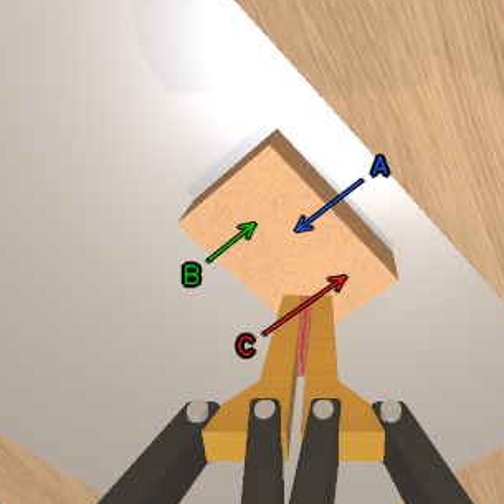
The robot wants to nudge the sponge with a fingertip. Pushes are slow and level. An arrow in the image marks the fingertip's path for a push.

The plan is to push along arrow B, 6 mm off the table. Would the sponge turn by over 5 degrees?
Yes
